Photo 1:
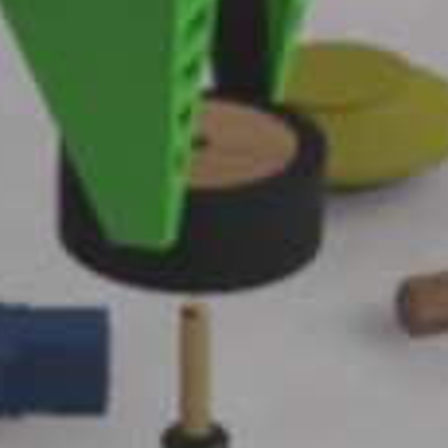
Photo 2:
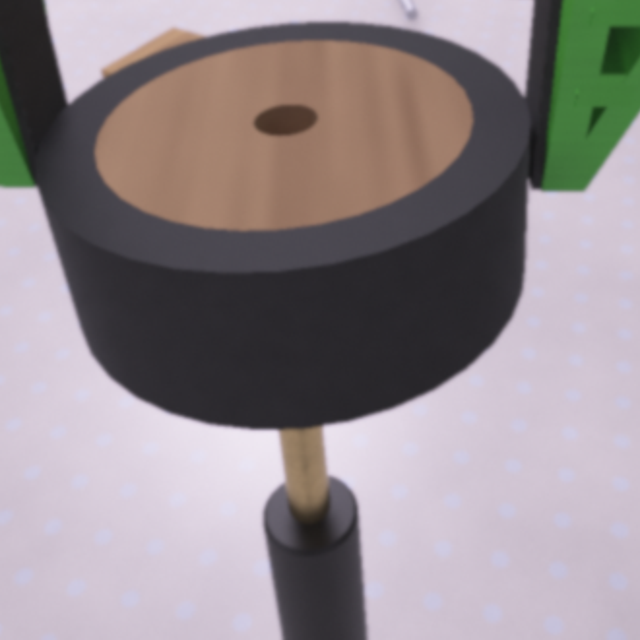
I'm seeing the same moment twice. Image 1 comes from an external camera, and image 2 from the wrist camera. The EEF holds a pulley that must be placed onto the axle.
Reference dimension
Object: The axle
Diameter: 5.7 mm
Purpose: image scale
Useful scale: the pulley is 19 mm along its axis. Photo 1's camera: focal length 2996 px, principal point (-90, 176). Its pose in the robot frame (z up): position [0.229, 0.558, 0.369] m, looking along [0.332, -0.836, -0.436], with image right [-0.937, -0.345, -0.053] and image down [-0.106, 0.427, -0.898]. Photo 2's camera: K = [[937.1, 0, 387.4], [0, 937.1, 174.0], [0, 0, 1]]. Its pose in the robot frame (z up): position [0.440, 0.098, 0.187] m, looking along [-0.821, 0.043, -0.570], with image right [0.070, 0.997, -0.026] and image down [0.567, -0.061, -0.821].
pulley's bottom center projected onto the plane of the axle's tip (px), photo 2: (314, 366)
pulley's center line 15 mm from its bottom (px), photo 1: (191, 160)
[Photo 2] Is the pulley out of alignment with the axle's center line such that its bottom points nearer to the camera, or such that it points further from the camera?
nearer
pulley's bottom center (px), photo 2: (304, 267)
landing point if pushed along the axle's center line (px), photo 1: (190, 311)
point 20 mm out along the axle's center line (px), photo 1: (192, 207)
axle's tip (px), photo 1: (193, 305)
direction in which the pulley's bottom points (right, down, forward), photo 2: [0.05, 0.84, 0.54]
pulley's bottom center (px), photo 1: (189, 236)
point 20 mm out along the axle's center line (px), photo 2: (277, 236)
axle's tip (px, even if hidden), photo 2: (293, 368)
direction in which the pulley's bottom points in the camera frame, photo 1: [0.01, 0.90, 0.43]
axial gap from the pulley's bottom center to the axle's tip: 1.55 cm
